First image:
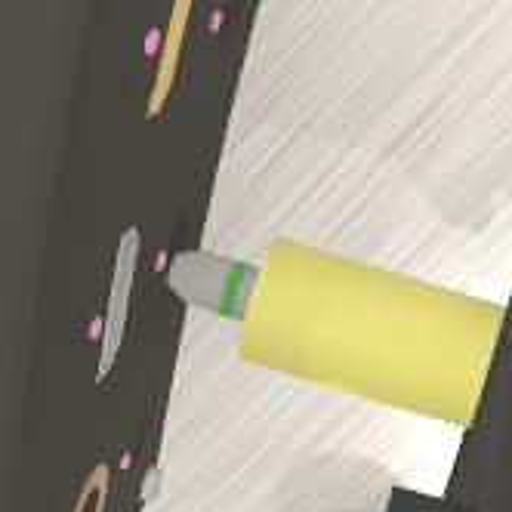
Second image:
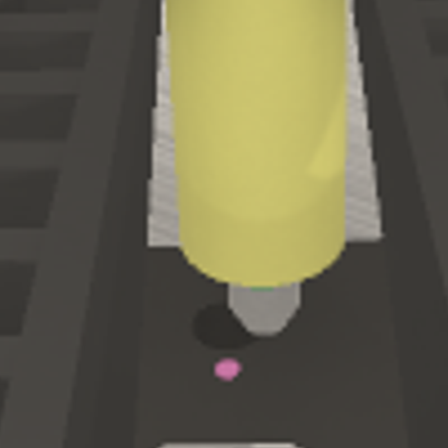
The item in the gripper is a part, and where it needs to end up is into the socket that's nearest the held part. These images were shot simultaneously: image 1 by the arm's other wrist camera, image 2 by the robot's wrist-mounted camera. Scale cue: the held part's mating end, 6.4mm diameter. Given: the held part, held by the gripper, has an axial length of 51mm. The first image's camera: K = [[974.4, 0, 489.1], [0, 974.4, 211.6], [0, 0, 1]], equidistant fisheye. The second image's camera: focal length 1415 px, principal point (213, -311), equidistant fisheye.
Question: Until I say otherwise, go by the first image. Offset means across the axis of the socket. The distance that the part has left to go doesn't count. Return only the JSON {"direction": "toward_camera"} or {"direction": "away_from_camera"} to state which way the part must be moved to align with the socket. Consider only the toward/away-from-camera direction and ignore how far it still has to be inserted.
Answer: {"direction": "toward_camera"}

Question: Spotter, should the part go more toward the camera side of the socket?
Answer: Yes

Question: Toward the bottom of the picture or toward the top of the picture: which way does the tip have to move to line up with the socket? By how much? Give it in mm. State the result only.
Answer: 3.0 mm up

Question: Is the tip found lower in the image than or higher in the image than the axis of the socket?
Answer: lower
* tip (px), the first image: (173, 269)
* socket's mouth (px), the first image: (177, 242)
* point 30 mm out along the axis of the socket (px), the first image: (436, 321)
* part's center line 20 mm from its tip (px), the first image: (342, 323)
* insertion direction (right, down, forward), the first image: [-0.95, -0.29, -0.07]
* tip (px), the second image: (264, 321)
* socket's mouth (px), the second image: (227, 325)
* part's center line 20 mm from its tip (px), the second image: (260, 144)
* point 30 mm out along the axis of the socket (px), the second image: (213, 46)
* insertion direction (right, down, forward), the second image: [0.04, 0.96, 0.28]
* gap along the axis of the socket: 0.2 mm
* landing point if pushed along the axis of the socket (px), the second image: (264, 322)
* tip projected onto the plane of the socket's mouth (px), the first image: (172, 269)

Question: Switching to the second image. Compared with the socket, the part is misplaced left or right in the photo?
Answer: Right

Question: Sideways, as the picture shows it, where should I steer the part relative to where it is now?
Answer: Further left

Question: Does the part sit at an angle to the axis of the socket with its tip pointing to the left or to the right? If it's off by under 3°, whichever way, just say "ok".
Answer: ok
